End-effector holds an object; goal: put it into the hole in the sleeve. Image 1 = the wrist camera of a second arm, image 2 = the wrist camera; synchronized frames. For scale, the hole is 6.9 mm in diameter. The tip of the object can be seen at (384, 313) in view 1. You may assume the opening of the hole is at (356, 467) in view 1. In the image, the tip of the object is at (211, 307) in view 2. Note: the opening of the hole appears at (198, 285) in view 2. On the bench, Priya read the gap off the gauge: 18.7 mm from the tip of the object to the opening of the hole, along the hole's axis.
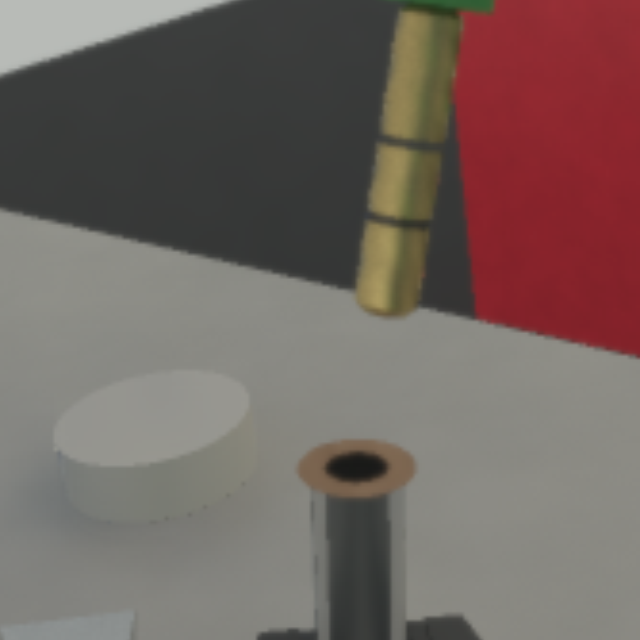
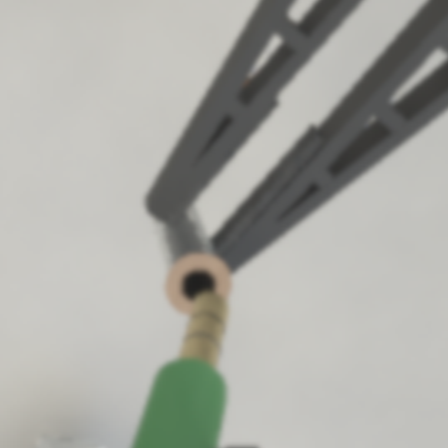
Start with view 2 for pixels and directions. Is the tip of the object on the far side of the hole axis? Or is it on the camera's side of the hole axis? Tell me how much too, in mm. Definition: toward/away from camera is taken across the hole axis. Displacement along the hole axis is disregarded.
4 mm to the camera's side
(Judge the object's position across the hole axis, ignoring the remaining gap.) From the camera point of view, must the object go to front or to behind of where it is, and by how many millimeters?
To behind, 4 mm
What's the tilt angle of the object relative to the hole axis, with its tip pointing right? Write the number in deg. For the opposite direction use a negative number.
14
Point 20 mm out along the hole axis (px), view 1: (353, 291)
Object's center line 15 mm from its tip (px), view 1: (408, 162)
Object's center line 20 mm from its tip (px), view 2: (197, 360)
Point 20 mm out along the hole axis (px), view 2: (213, 331)
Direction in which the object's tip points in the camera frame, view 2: [0.15, -0.35, 0.93]
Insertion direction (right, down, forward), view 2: [-0.10, -0.34, 0.93]
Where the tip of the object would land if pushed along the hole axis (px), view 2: (197, 265)
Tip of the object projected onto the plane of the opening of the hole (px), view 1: (386, 479)
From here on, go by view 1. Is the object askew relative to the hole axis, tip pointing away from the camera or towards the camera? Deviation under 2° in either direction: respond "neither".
Towards
